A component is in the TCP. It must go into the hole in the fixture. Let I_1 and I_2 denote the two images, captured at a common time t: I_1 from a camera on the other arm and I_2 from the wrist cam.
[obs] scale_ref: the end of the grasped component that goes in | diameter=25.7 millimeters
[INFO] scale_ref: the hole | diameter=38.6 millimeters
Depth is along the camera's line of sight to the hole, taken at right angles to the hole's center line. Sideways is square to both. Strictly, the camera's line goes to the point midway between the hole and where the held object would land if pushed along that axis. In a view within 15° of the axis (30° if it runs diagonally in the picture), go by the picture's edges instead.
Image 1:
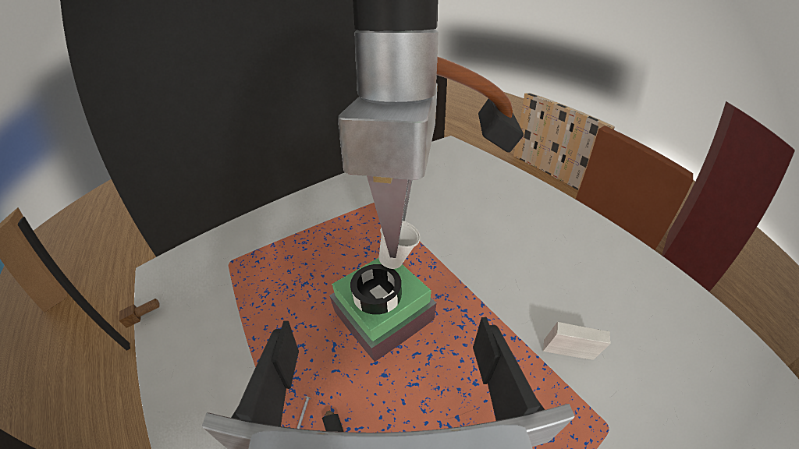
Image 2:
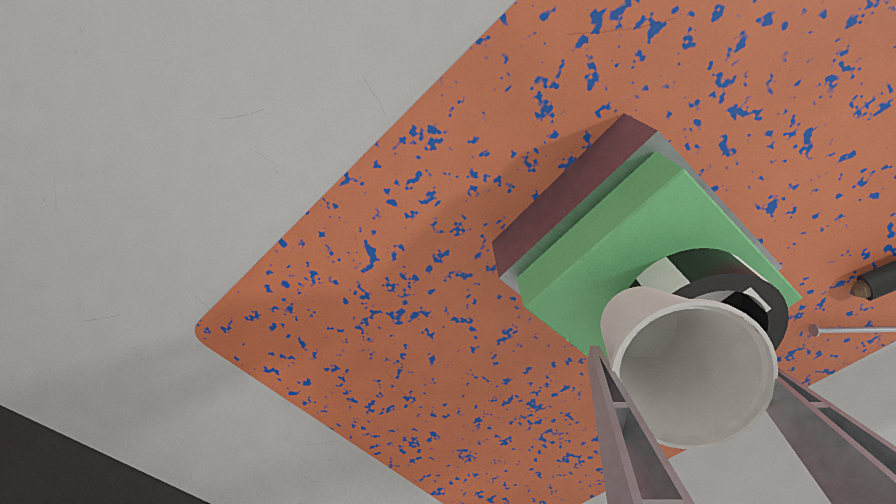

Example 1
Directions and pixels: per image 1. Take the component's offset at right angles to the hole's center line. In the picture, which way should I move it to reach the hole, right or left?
left
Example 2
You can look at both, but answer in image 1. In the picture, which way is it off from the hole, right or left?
right
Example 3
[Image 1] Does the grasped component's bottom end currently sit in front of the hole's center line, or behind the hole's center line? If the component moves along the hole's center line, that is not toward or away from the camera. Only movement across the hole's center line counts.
behind
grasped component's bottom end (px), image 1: [390, 259]
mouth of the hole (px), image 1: [375, 283]
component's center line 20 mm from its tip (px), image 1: [395, 246]
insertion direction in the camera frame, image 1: [0.02, 0.76, 0.65]
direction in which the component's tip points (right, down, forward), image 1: [-0.28, 0.75, 0.60]
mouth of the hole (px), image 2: [711, 336]
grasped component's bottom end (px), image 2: [639, 323]
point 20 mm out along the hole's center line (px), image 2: [745, 375]
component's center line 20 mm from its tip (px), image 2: [662, 346]
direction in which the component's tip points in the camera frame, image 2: [0.08, -0.19, 0.98]
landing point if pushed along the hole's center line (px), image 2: [633, 314]
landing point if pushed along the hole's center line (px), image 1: [390, 262]
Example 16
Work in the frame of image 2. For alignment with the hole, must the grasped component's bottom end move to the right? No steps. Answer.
yes
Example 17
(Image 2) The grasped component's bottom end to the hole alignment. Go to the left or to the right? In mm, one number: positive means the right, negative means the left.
16.7
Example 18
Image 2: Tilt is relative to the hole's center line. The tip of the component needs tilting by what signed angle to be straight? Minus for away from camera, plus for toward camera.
+16°
